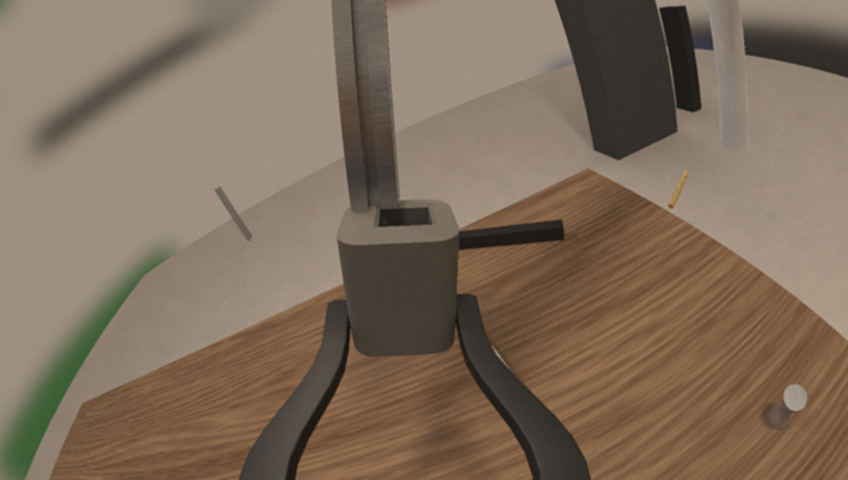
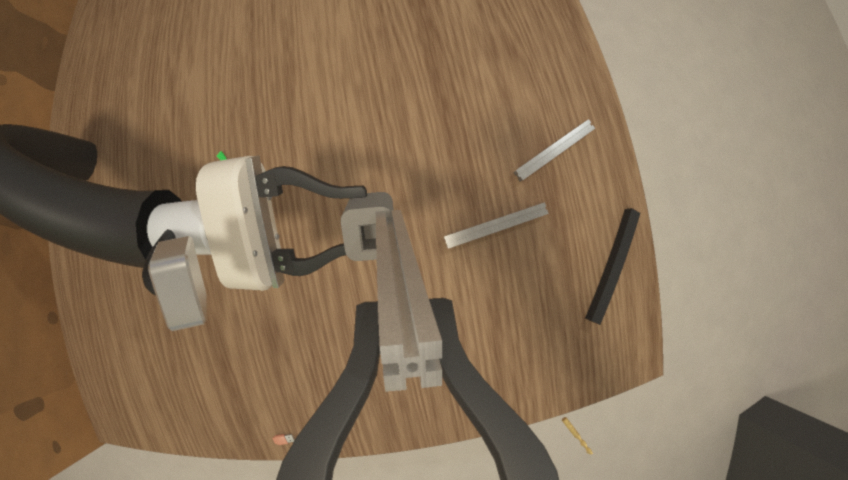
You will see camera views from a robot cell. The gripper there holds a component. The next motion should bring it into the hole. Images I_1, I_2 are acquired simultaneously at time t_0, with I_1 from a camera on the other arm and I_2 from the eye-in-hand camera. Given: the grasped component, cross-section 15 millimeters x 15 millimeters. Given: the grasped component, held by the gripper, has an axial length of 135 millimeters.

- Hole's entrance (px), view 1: (404, 213)
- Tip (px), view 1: (376, 201)
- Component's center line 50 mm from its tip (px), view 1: (363, 48)
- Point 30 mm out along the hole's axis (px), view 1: (401, 115)
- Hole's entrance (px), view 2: (374, 237)
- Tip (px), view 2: (388, 222)
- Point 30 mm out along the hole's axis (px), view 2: (372, 257)
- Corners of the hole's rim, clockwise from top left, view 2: (360, 226), (385, 224), (388, 248), (363, 250)
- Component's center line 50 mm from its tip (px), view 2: (393, 251)
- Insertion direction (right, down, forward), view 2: [-0.09, -0.36, 0.93]
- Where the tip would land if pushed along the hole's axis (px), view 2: (388, 222)
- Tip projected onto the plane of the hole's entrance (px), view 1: (377, 204)

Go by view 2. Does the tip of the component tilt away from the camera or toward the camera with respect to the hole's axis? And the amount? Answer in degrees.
Away, 3°

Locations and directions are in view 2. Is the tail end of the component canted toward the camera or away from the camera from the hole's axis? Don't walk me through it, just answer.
Toward

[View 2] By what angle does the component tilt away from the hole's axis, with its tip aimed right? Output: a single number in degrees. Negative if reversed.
-2

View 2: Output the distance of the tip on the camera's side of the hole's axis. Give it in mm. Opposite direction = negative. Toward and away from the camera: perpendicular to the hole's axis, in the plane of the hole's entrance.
10.5

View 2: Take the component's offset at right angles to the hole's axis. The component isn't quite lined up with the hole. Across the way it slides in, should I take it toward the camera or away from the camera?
away

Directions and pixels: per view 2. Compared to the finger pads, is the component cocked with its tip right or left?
Left

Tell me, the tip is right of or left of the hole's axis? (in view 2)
Right

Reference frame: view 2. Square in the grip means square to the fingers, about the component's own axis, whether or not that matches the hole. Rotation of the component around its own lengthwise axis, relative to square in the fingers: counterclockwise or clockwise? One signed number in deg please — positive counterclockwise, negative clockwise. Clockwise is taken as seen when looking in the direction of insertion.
0

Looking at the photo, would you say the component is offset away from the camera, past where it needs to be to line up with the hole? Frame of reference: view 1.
Yes

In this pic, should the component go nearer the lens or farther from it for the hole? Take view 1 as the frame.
Nearer
